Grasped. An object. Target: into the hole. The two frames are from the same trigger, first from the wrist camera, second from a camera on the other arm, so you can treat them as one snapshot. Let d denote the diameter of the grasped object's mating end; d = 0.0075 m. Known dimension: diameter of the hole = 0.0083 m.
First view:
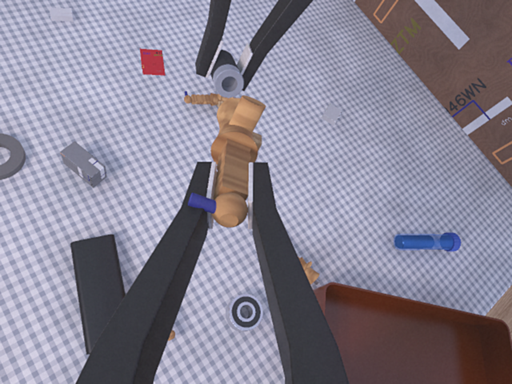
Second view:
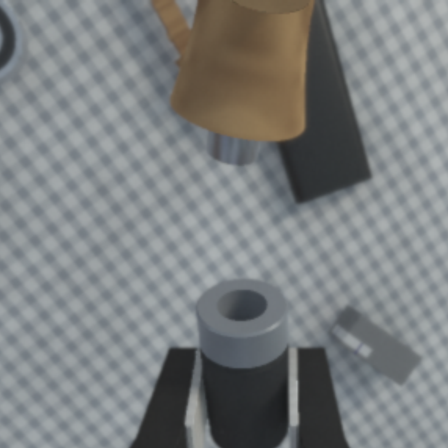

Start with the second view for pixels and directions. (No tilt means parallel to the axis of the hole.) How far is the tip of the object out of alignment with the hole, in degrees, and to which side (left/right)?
12 degrees, left
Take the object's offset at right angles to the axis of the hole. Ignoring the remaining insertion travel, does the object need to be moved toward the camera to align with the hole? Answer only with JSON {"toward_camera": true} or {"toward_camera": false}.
{"toward_camera": true}
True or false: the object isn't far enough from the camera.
False
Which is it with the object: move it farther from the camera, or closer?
Move it closer to the camera, 2.1 mm.
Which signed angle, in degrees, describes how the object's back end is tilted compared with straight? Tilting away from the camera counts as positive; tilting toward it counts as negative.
+4°
